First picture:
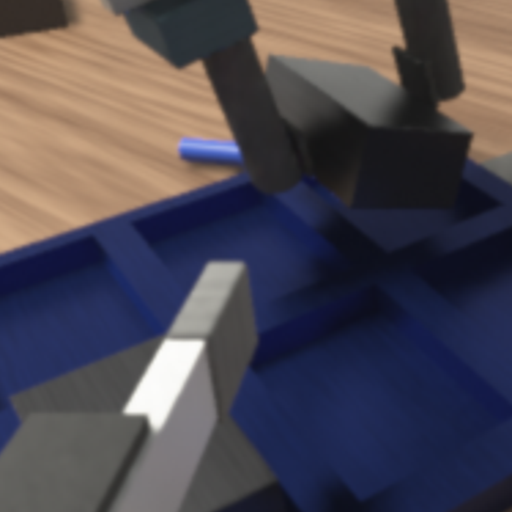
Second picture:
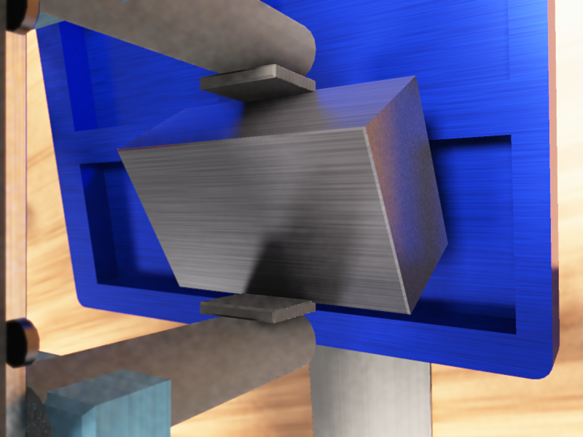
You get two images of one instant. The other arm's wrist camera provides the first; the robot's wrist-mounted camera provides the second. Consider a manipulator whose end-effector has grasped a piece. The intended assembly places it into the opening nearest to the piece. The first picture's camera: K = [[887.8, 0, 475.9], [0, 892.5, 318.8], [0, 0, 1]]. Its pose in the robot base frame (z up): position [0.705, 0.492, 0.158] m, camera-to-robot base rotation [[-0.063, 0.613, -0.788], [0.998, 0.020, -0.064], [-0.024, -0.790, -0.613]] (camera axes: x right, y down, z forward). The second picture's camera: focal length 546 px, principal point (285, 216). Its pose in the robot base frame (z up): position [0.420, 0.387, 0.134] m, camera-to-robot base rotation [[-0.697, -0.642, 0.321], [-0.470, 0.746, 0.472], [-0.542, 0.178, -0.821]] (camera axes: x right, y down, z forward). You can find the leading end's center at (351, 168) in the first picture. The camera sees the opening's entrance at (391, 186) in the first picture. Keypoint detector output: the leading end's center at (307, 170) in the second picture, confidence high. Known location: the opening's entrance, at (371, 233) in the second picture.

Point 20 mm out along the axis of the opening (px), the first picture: (386, 130)
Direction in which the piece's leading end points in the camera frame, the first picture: [-0.28, 0.86, 0.43]
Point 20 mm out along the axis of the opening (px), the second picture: (334, 251)
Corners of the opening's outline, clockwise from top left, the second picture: (255, 151), (511, 134), (516, 334), (270, 304)
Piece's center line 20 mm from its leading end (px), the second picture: (261, 215)
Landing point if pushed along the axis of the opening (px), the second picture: (339, 163)
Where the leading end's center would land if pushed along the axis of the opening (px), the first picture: (356, 212)
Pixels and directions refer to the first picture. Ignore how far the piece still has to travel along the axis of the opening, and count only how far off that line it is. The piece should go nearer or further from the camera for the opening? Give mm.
Further, 15.1 mm.
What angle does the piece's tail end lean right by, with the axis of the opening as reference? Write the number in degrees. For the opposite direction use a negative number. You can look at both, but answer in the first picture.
19
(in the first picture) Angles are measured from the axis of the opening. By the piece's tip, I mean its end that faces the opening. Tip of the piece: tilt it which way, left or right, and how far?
19° to the right
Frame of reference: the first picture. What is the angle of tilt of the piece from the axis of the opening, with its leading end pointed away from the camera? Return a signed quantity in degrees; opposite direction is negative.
-9
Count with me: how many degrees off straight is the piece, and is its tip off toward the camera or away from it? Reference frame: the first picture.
9 degrees, toward the camera.
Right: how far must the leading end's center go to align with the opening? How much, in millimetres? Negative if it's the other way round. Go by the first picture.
12.1
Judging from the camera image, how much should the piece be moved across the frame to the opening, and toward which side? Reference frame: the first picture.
12.1 mm toward the right
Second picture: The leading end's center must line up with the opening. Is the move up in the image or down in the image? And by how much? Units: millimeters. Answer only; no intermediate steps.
Down, 19.2 mm
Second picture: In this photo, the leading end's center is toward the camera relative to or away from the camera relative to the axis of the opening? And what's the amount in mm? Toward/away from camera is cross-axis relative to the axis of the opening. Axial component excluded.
Away, 2.1 mm
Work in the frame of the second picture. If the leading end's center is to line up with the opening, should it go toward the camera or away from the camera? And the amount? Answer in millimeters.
Toward, 2.1 mm
